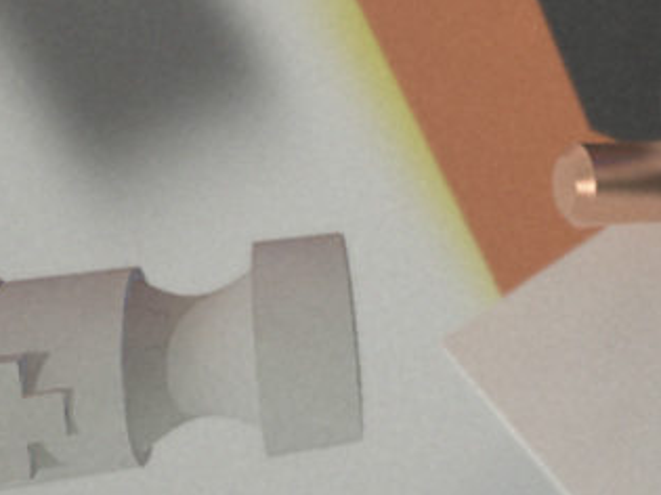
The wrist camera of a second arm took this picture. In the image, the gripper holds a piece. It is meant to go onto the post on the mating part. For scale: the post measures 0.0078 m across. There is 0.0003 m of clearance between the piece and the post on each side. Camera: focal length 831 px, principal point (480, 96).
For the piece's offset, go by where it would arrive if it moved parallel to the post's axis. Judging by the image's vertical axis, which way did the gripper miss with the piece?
Down

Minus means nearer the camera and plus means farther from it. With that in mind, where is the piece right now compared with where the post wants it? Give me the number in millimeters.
+11 mm

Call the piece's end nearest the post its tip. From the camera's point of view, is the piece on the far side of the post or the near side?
The far side

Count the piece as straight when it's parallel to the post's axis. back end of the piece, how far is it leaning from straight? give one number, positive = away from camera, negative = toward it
+7°

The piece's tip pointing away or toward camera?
toward

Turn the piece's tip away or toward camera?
away

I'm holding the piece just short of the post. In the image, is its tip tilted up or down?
Up
